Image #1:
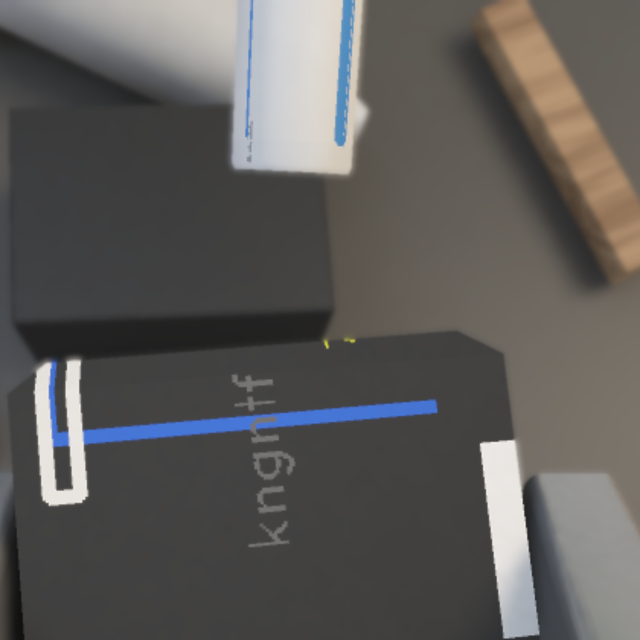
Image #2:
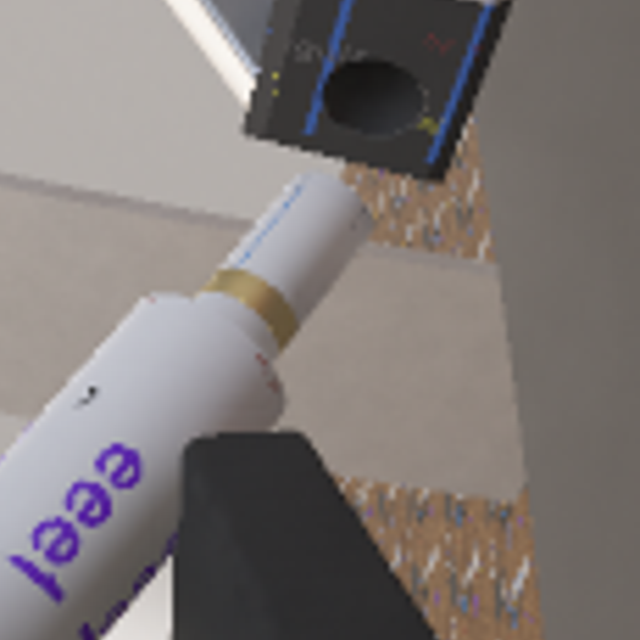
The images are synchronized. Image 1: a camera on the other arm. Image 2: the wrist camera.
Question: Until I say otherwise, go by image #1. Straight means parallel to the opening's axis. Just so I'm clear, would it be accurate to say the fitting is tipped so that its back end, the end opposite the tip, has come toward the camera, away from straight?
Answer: Yes
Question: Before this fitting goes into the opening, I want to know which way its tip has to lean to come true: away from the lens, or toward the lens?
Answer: Toward the lens
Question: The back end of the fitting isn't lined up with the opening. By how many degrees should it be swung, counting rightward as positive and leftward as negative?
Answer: -9°
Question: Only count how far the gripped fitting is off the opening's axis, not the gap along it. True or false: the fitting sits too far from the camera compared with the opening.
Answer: False
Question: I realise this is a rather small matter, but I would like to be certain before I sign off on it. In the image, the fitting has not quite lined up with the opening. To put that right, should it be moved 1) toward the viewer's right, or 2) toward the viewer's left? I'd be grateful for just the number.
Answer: 2
